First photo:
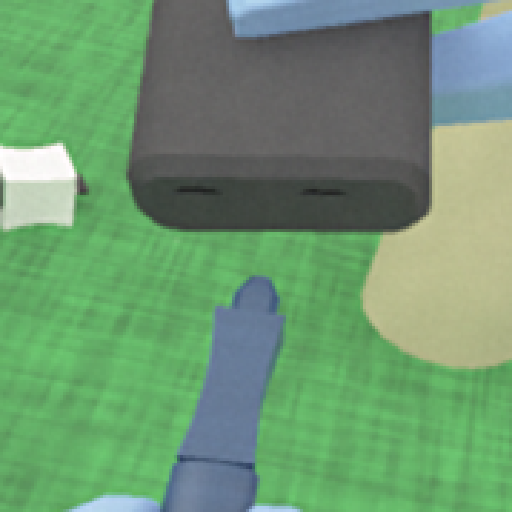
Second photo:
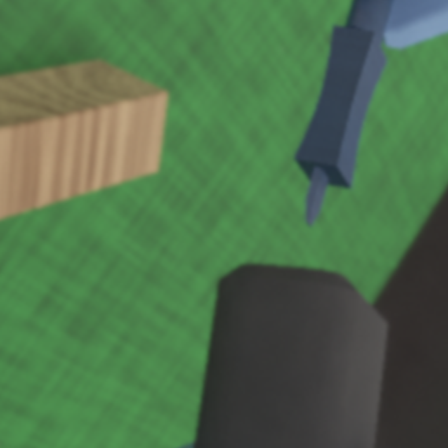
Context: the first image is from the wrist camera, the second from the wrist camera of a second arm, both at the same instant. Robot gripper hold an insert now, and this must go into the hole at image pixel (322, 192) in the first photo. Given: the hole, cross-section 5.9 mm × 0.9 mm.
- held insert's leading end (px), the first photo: (260, 276)
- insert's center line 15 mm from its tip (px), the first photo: (235, 388)
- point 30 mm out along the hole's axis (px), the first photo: (308, 434)
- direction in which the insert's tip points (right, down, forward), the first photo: [0.02, -0.78, 0.63]
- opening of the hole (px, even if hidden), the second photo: (332, 285)
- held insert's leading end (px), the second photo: (308, 224)
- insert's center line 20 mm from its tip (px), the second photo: (350, 79)
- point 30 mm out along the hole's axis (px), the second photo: (363, 39)
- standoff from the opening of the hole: 8.3 mm
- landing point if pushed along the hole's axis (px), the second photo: (300, 291)
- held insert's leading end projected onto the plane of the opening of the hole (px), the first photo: (266, 215)
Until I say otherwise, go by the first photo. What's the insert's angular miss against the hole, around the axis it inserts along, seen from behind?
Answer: 6 degrees clockwise
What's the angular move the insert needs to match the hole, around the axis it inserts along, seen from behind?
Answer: 6 degrees counterclockwise
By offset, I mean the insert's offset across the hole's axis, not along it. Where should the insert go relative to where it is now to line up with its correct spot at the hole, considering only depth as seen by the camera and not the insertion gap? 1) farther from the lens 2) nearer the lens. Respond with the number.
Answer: 2
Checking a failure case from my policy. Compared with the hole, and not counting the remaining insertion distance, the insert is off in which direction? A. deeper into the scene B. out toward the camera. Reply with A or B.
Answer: A
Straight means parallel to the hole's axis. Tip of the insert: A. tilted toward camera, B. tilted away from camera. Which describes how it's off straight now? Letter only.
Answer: B
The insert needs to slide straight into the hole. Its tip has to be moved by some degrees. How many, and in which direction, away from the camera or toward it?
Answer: 6 degrees, toward the camera.
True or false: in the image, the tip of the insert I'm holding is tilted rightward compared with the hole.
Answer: True
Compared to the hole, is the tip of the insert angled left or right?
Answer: Right.
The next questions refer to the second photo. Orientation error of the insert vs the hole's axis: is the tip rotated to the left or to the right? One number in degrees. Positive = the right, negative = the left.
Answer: -8
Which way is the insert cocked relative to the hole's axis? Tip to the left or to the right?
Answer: left
